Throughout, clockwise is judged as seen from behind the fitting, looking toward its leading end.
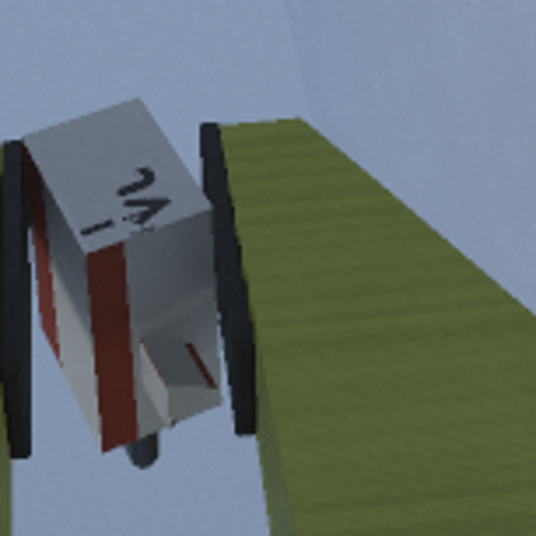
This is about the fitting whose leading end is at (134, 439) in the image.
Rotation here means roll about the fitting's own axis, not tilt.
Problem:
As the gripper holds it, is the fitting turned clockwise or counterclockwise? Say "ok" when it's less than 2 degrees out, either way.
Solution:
counterclockwise
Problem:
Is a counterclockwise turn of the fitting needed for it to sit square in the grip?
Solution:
no
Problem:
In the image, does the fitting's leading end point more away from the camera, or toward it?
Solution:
away
